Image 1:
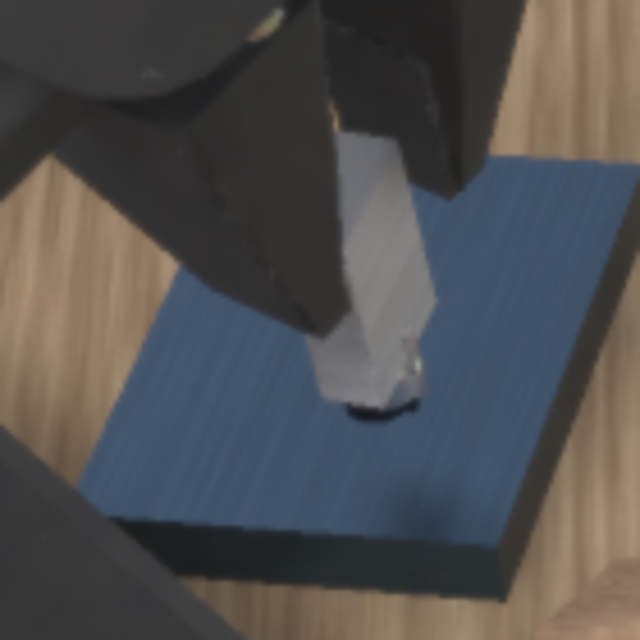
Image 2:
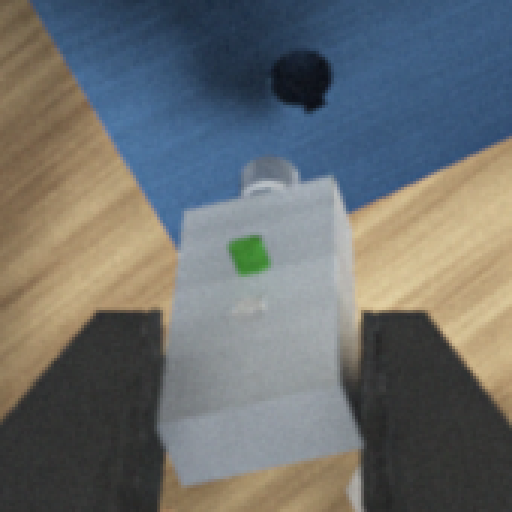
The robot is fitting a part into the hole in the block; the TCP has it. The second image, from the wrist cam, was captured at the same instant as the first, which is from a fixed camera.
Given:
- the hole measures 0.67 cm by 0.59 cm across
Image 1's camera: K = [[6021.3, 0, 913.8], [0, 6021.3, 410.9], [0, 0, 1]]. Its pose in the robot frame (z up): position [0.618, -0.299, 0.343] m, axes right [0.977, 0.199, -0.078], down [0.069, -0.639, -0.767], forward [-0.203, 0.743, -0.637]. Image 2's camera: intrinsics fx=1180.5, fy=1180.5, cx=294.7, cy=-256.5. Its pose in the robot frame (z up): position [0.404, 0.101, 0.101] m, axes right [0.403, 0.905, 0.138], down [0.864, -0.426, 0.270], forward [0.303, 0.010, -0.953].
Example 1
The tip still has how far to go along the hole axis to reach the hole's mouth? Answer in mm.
6.5 mm
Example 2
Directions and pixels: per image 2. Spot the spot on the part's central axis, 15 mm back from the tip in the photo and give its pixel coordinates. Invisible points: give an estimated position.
(264, 314)
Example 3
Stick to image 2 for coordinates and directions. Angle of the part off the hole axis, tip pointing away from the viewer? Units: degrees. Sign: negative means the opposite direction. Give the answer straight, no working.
-2
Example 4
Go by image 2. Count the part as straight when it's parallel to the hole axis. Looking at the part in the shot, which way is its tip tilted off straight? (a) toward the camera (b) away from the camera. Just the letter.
a
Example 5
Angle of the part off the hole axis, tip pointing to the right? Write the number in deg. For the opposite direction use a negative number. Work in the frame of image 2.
9
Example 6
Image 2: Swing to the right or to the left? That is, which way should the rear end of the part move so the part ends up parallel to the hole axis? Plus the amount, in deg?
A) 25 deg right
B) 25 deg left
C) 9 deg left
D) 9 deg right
D
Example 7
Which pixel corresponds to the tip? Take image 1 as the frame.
(389, 388)
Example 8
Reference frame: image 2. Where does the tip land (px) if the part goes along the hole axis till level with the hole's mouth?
(261, 134)
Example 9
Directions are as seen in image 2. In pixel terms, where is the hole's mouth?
(300, 79)
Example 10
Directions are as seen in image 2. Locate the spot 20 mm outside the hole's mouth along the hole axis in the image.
(338, 222)
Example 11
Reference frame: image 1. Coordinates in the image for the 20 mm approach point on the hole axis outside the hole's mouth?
(347, 225)
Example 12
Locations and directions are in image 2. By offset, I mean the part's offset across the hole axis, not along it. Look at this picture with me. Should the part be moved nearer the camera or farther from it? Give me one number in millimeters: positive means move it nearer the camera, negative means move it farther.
+4.7 mm
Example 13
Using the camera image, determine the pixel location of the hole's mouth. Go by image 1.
(378, 402)
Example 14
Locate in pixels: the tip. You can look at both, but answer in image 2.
(269, 178)
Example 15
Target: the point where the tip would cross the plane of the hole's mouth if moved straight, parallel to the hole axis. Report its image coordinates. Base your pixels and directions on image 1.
(399, 445)
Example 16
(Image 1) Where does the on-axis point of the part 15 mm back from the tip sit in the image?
(359, 272)
